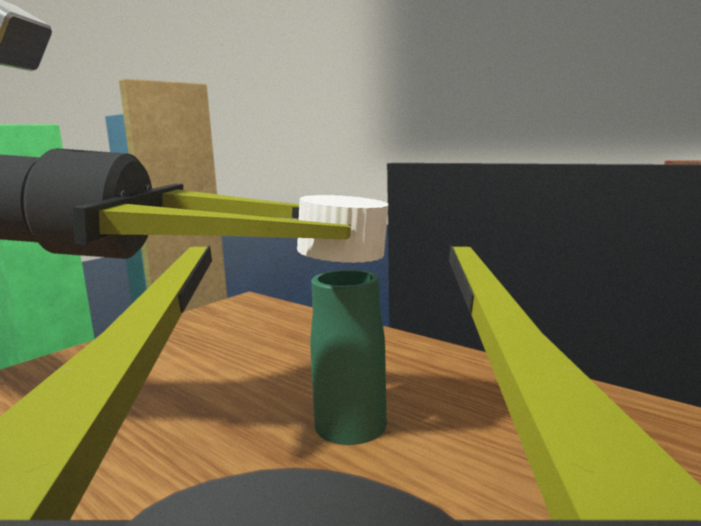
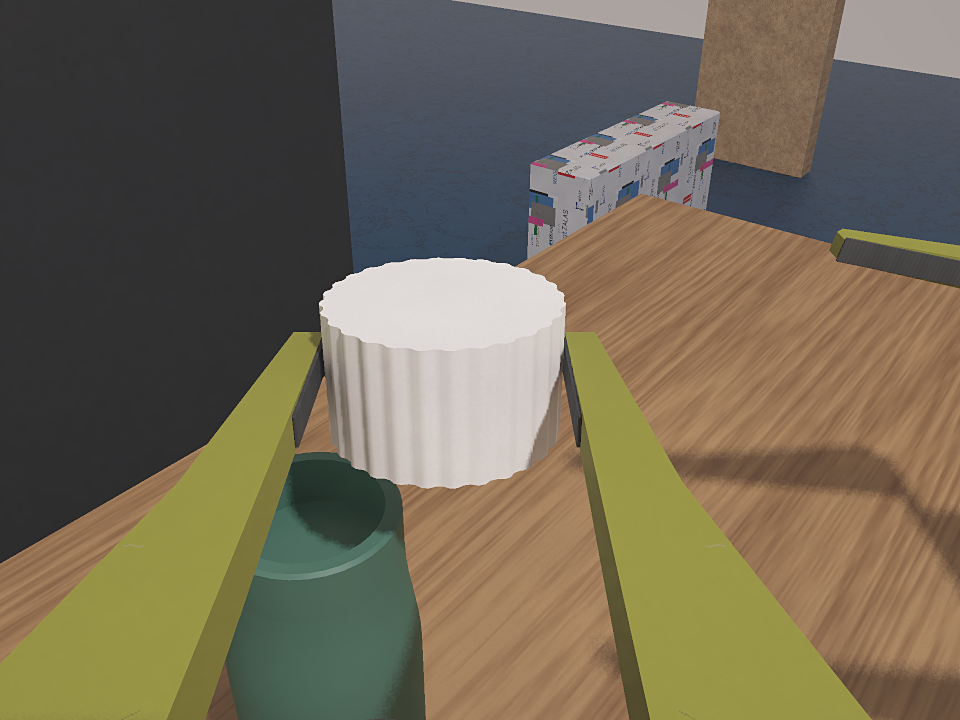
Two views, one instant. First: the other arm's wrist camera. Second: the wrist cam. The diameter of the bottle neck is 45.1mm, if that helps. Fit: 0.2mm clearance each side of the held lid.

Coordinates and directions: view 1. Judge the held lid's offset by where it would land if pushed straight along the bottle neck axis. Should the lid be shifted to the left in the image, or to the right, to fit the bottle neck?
It should be shifted to the right.
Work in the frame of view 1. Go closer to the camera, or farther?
Farther.
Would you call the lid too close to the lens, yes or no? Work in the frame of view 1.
Yes
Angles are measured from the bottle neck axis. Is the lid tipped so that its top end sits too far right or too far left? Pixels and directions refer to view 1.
right
